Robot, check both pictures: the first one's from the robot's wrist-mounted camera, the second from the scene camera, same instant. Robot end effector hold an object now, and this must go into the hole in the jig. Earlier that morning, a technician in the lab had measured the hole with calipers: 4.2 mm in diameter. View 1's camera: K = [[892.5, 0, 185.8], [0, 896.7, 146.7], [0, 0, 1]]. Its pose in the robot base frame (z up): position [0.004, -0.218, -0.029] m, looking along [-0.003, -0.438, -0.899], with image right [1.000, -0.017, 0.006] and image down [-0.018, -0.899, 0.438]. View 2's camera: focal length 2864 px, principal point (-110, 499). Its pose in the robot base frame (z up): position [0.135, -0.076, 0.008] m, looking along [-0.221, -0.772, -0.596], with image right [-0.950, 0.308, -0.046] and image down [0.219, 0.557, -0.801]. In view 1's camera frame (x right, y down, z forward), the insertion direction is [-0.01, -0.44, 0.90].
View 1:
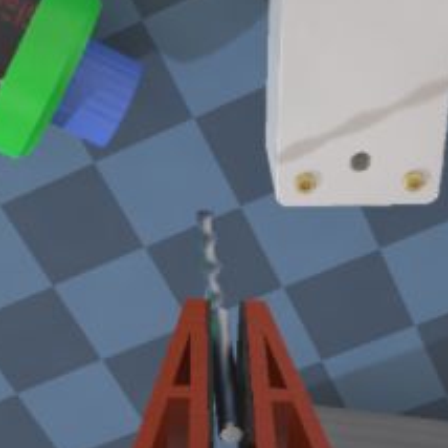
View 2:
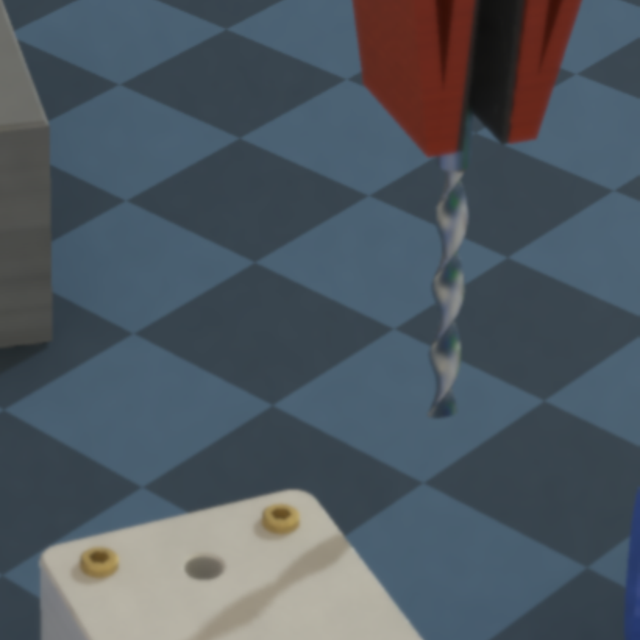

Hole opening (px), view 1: (361, 162)
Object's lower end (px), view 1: (205, 213)
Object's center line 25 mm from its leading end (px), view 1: (214, 292)
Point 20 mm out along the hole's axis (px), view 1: (382, 215)
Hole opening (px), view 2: (203, 566)
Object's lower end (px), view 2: (442, 413)
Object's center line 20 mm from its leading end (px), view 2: (449, 257)
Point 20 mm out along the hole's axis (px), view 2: (207, 412)
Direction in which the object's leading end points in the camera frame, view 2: [0.08, 0.79, 0.60]
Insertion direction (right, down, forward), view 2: [0.05, 0.80, 0.60]
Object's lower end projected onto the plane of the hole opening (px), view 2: (437, 474)
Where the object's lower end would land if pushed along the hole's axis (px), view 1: (204, 192)
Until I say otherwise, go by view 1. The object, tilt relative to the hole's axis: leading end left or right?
Left
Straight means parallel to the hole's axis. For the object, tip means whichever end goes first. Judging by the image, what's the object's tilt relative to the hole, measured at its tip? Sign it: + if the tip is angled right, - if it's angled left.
-2.0°
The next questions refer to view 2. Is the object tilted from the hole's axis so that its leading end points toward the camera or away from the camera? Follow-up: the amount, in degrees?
Away, 0.8°
